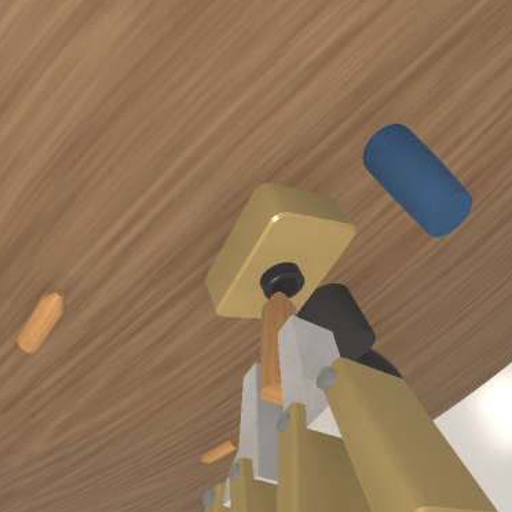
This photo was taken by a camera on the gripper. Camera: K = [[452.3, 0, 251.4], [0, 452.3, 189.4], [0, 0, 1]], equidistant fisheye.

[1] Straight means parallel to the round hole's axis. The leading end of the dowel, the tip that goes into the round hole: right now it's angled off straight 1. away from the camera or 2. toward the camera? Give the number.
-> 1

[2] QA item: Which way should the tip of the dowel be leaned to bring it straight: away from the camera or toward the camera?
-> The tip should be leaned 13° toward the camera.

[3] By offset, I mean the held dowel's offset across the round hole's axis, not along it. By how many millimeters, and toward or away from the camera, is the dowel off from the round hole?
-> 25 mm toward the camera.

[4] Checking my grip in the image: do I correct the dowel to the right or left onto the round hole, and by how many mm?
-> Right, 3 mm

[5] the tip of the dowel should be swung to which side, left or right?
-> left

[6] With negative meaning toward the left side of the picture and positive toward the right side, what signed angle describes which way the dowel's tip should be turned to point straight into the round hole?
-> -17°
